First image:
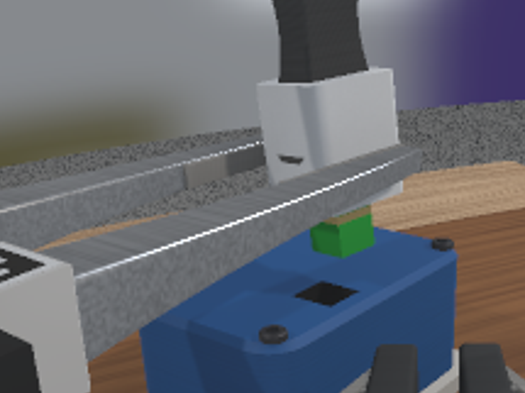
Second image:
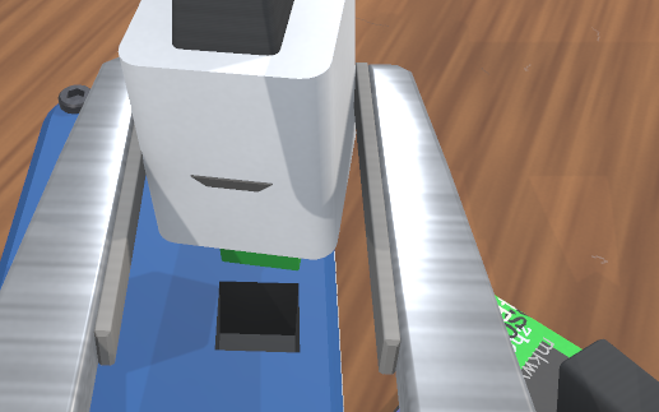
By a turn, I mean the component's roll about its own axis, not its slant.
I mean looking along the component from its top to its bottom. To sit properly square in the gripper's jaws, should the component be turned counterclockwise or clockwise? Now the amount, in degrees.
Counterclockwise, 10°

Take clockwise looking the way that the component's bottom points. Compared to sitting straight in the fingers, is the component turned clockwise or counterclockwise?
Clockwise

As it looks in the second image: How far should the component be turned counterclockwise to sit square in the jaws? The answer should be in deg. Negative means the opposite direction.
10
